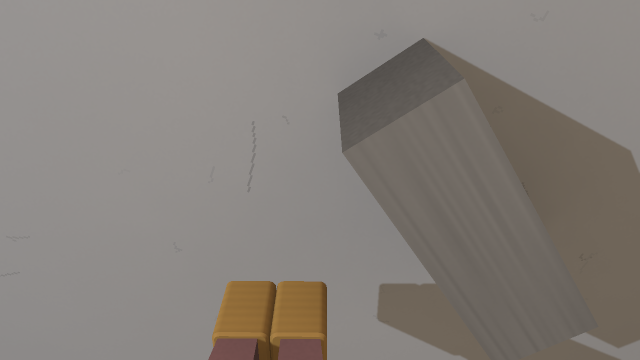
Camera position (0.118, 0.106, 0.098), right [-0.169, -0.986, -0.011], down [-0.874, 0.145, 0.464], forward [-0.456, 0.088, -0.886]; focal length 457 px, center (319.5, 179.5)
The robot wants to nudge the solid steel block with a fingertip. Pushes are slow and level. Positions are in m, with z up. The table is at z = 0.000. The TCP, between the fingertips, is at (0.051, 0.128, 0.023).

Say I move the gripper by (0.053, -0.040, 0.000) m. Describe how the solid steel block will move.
It slides, and turns clockwise by about 45° (seen from above).
